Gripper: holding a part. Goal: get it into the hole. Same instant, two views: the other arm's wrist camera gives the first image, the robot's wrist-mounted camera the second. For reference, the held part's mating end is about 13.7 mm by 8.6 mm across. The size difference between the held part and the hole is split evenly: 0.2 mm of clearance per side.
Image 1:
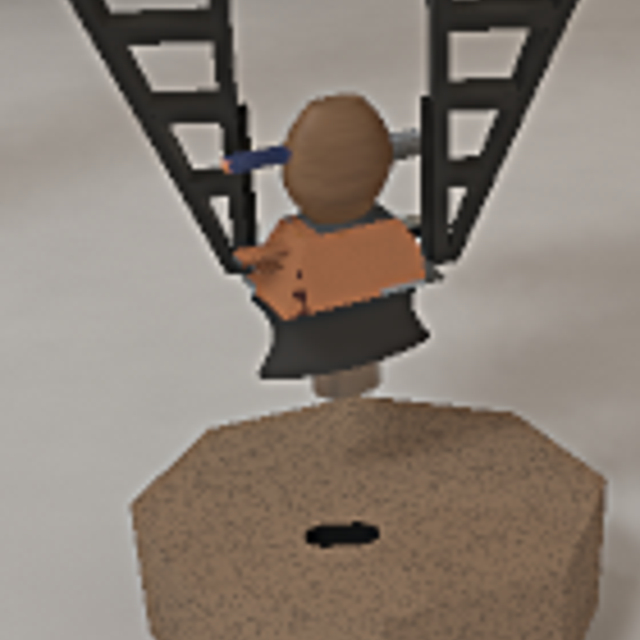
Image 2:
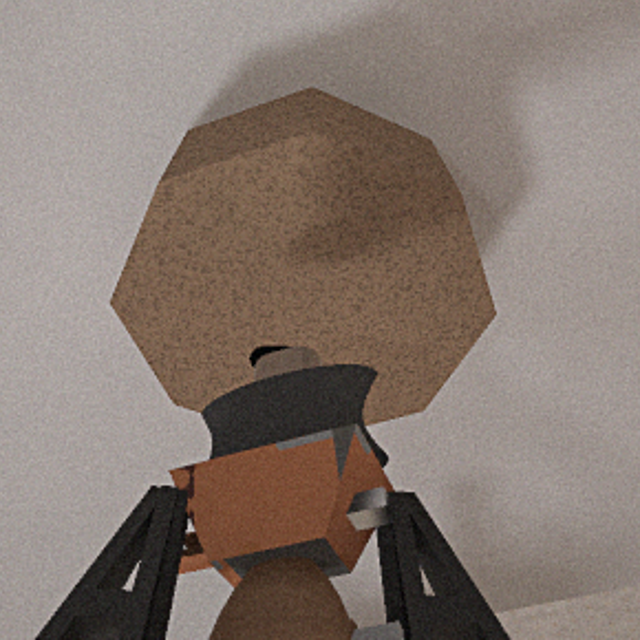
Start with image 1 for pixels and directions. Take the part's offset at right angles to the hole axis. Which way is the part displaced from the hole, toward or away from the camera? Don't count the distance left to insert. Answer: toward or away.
away
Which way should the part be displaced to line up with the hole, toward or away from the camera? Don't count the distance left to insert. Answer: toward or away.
toward
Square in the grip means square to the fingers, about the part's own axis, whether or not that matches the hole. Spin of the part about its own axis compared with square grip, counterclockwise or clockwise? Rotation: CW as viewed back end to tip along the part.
counterclockwise
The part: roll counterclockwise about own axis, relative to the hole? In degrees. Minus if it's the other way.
24
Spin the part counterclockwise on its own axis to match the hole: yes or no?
no
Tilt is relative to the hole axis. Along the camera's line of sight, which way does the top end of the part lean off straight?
Toward the camera
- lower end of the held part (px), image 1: [346, 386]
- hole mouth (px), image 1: [342, 534]
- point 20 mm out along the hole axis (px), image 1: [336, 434]
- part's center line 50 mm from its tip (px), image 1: [335, 109]
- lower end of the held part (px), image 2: [288, 363]
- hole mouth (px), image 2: [278, 359]
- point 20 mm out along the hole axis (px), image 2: [273, 436]
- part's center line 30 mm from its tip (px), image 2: [281, 549]
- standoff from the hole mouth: 20.0 mm
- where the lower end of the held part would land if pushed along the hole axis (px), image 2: [291, 293]
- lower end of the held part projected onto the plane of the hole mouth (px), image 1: [351, 482]
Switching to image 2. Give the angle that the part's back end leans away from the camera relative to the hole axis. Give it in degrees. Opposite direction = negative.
5
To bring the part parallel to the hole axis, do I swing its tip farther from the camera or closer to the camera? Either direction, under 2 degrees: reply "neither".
farther
